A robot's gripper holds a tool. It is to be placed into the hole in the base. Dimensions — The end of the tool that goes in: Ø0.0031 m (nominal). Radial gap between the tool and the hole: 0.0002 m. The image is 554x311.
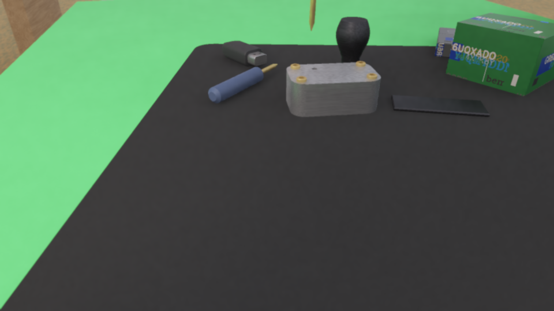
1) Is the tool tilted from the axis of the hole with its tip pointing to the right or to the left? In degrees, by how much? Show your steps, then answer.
Tip at [311, 31]
10 mm back along its center line: [312, 12]
If it were straight, that would be at [312, 12]
The difference has a component of 0.5 px to the right
At about 1.88 px/mm, that's 0.5 / 1.88 = 0.3 mm
Its upper end leans asin(0.3 / 10) = 2° that way, so its tip points to the left
=> 2 degrees left

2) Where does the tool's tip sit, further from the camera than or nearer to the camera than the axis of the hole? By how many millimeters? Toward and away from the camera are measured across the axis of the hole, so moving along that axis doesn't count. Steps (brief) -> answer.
Tip at [311, 31], hole at [314, 68]
Gap along the axis ≈ 21.6 mm
Pushed straight in, it lands at [309, 69]
Its miss has a component of 0.4 px nearer to the camera
Scale that way ≈ 0.58 px/mm
Offset = 0.4 / 0.58 = 0.7 mm
=> 0.7 mm nearer

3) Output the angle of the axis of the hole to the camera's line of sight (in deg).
71

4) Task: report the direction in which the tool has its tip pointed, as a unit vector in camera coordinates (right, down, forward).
[-0.02, 0.85, 0.52]
